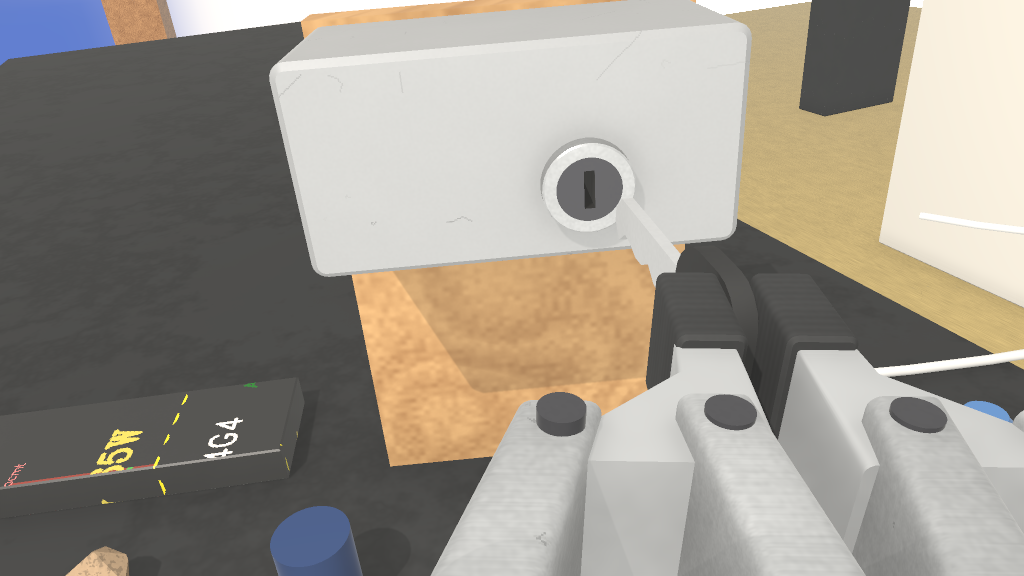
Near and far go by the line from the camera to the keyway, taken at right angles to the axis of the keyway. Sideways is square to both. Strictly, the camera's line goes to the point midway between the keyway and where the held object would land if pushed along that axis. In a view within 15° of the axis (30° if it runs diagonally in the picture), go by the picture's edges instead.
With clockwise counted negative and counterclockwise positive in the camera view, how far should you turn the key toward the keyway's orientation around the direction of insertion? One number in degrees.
+4°
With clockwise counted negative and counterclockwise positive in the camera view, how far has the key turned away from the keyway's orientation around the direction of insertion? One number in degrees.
-4°
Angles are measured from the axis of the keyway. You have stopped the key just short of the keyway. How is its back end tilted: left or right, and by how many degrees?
Right, 5°
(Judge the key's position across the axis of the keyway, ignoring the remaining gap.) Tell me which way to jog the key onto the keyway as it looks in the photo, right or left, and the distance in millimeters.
Left, 3.7 millimeters
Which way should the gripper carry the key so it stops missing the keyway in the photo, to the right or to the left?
It should carry it to the left.
